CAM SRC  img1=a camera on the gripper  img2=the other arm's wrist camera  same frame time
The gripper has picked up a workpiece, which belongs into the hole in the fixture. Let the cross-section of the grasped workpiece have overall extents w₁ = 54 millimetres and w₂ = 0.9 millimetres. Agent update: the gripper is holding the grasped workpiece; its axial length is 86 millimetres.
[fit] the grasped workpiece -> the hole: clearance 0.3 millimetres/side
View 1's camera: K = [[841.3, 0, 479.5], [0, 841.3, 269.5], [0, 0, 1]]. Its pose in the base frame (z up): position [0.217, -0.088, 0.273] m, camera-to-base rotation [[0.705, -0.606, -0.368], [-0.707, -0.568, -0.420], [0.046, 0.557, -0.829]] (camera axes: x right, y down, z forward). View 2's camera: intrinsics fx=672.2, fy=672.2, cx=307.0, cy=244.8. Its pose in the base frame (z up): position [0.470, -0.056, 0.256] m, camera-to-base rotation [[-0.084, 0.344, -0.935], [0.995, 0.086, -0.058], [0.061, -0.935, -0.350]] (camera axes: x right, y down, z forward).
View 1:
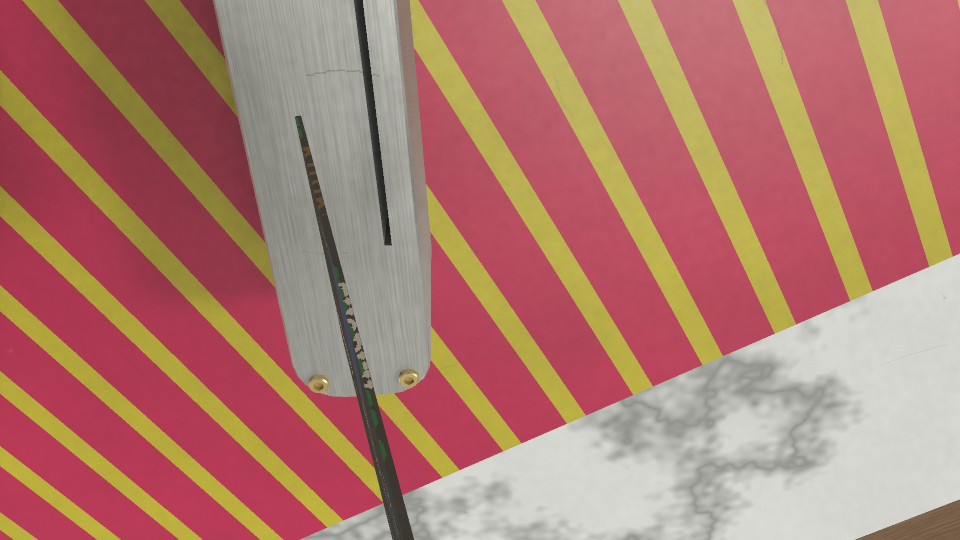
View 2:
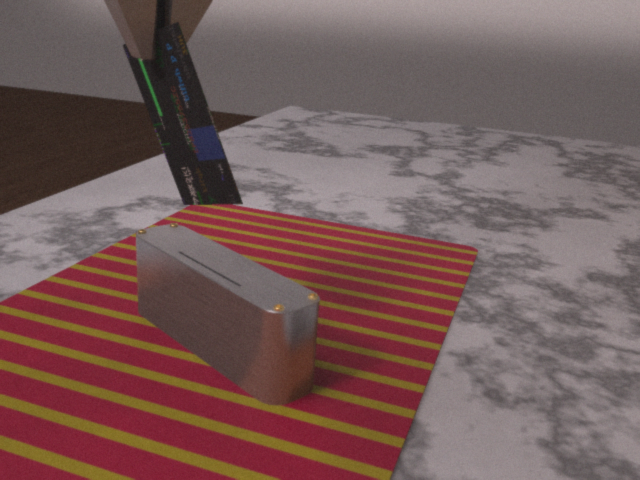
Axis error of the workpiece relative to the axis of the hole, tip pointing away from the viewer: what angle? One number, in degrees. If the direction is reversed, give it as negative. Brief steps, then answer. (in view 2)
If it were straight, the workpiece would be seen about 73° from end-on
It's seen about 78° from end-on
Its back end leans 78 - 73 = 5° away from the viewer, so its tip points toward the viewer
=> -5
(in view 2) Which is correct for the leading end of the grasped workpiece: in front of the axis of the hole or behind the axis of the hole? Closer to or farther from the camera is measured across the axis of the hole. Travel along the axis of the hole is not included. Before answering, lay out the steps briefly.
View 2: tip at [211, 204], hole at [207, 267]
View 1: tip at [324, 244], hole at [373, 124]
Let g be the gap along the axis, d the offset away from view 2's camera, and s the offset to the right in view 2
s ≈ 1.6 mm
In view 2 it looks 32.0 mm out along the axis: 0.92 g + 0.39 d = 32.0
In view 1 it looks 20.6 mm out along the axis: 0.41 g + 0.85 d - 0.33 s = 20.6
Solving: g = 30.5 mm, d = 10.2 mm
=> Behind
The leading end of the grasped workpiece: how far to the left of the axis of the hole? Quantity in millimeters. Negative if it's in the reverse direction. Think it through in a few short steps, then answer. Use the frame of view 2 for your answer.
Tip at [211, 204], hole at [207, 267]
Gap along the axis ≈ 30.4 mm
Pushed straight in, it lands at [211, 260]
Its miss has a component of 3.1 px to the right
Scale that way ≈ 1.97 px/mm
Offset = 3.1 / 1.97 = 1.6 mm
=> -1.6
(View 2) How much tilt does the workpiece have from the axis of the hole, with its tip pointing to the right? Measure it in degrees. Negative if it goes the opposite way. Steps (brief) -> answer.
Tip at [211, 204]
50 mm back along its center line: [176, 108]
If it were straight, that would be at [212, 104]
The difference has a component of 36.9 px to the left
At about 2.11 px/mm, that's 36.9 / 2.11 = 17.5 mm
Its back end leans asin(17.5 / 50) = 20° that way, so its tip points to the right
=> +20
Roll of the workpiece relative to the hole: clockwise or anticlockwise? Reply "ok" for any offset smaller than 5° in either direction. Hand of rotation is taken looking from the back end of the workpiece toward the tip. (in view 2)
ok
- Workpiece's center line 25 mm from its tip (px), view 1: [355, 363]
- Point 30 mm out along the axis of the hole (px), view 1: [362, 201]
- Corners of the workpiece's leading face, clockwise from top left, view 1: [296, 123], [302, 122], [346, 335], [341, 336]
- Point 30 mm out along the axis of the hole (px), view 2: [208, 211]
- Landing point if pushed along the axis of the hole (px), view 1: [341, 161]
